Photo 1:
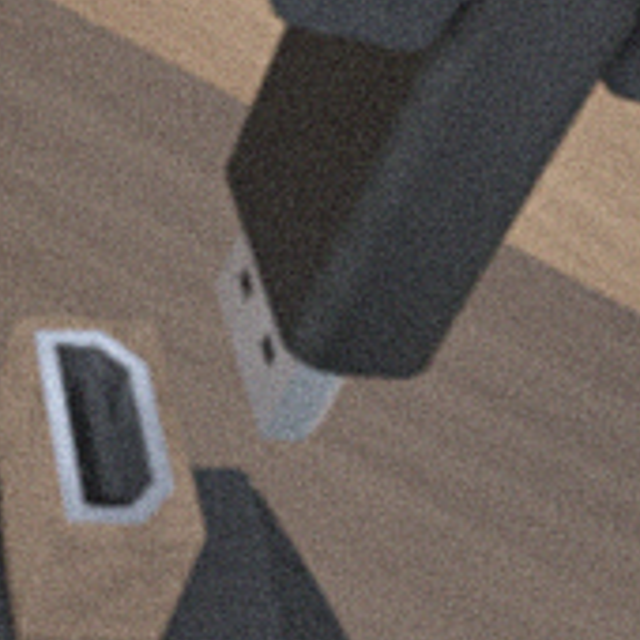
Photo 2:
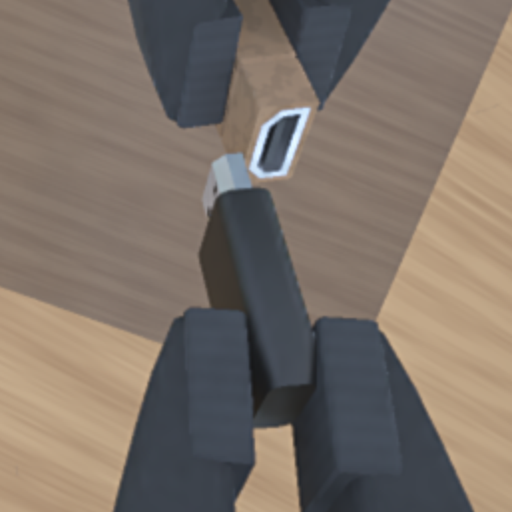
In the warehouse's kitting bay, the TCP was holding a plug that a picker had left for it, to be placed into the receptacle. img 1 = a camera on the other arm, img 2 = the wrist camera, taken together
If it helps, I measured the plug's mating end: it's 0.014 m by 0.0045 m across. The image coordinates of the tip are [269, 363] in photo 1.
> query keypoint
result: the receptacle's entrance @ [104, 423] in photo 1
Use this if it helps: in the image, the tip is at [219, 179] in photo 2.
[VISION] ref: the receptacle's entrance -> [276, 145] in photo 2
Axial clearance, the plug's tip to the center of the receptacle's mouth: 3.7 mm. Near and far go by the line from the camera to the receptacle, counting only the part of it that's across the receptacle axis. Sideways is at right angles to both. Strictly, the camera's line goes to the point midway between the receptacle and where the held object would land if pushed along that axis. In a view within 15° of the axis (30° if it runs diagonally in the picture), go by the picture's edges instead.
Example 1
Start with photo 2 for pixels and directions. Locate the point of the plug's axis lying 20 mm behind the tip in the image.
[247, 282]

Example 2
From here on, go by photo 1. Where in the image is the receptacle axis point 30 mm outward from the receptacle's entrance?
[219, 73]

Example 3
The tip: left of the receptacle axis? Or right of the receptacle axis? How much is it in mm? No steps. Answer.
8.4 mm right

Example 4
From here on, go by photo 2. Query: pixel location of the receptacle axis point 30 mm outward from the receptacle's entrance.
[342, 295]

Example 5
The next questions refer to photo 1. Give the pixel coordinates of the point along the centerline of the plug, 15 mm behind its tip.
[354, 193]

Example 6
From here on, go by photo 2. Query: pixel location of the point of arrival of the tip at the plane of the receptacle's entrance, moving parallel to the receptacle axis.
[213, 163]

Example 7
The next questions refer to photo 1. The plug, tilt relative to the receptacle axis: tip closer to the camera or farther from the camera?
Closer

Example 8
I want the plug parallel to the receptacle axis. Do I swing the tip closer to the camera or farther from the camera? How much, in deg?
4° farther

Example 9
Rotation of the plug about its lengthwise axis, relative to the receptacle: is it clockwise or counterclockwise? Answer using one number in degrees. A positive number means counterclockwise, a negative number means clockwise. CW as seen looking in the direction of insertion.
0

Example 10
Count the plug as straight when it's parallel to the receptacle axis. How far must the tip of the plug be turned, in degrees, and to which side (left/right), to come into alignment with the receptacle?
3 degrees, right

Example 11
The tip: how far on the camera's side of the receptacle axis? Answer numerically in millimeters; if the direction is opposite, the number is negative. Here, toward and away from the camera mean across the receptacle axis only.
-6.6

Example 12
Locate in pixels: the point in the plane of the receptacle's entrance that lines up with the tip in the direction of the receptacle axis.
[254, 399]
